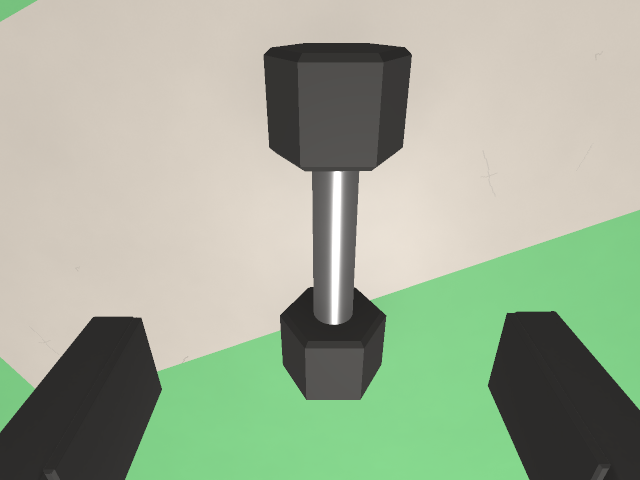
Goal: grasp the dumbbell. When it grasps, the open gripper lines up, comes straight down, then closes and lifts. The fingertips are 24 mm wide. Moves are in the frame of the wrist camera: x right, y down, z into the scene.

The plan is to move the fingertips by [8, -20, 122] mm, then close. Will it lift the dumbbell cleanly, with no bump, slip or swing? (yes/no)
no
